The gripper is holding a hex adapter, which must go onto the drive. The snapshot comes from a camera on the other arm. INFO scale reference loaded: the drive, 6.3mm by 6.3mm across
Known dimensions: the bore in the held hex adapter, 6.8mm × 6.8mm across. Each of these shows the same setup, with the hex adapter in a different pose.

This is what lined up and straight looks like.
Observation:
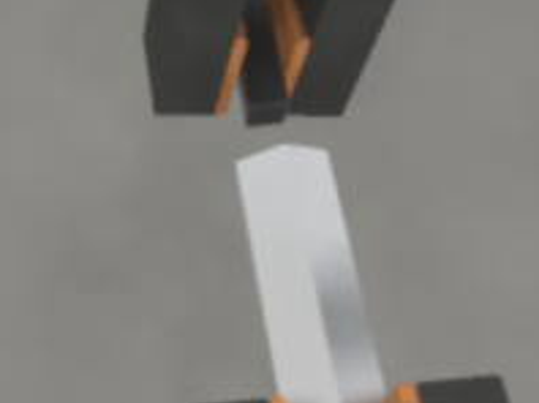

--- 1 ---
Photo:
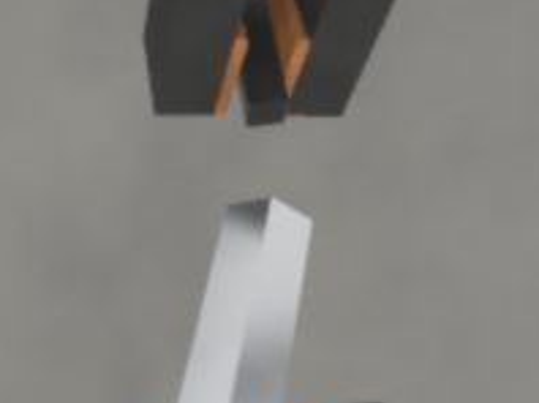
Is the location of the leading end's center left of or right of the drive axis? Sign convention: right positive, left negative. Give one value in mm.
-3.4
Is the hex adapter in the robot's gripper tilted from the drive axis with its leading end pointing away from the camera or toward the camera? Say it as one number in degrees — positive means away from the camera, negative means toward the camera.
19
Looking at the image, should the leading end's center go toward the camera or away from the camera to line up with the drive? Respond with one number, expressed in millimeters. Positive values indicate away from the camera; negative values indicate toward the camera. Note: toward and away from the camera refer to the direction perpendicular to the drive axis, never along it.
-10.4
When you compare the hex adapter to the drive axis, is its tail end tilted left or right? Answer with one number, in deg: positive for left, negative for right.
17
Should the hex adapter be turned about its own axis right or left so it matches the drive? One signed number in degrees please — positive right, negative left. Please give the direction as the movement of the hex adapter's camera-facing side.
-2
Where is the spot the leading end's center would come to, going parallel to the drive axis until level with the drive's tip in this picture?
(252, 152)

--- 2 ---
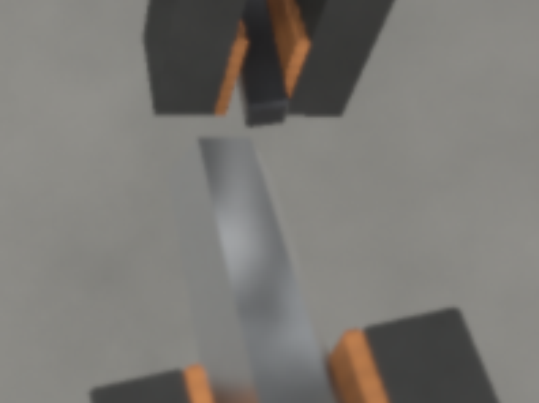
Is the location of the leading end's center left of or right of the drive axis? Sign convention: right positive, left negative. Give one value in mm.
-8.5
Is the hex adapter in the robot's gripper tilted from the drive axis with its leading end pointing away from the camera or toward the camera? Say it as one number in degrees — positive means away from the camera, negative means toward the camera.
24
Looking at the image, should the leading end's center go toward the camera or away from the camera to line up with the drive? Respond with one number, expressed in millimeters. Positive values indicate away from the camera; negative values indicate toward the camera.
4.7
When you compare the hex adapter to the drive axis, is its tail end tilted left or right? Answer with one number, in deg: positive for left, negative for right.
-4
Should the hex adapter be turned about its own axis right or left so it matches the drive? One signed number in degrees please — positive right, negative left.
21
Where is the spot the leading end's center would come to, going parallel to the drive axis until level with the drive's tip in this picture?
(208, 113)

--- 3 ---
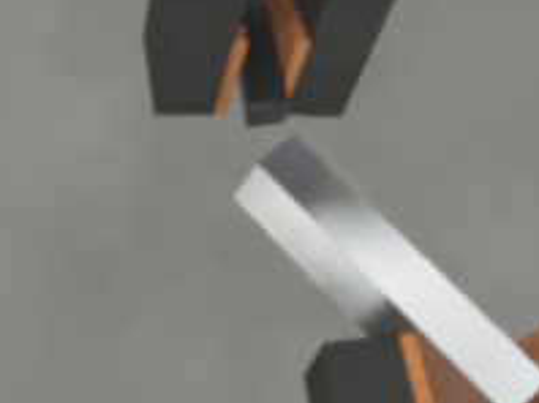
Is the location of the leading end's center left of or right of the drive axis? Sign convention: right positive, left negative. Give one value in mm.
-1.3
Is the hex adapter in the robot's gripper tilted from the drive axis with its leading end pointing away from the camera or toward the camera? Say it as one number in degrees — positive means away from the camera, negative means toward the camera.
-12
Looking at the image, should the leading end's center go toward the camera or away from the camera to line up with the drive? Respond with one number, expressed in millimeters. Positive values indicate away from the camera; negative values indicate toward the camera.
-2.9
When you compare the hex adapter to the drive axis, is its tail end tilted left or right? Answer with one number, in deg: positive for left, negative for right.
-32
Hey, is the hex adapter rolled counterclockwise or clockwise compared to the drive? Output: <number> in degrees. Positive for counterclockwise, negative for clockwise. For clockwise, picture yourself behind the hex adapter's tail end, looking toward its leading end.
-31
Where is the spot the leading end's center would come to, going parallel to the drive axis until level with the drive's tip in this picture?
(261, 128)

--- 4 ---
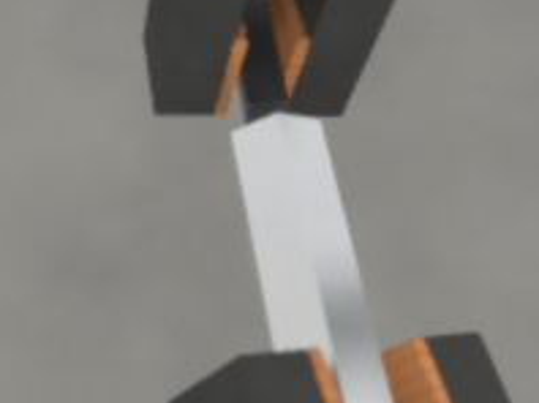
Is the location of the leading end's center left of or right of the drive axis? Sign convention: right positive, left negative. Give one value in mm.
0.1
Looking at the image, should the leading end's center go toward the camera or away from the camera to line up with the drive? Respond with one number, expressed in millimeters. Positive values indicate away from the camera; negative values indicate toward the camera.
-0.1
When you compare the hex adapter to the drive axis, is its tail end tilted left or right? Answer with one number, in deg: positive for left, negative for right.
-1
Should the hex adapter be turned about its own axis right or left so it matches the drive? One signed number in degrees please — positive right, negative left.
0
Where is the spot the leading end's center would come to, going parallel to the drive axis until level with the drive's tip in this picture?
(268, 117)
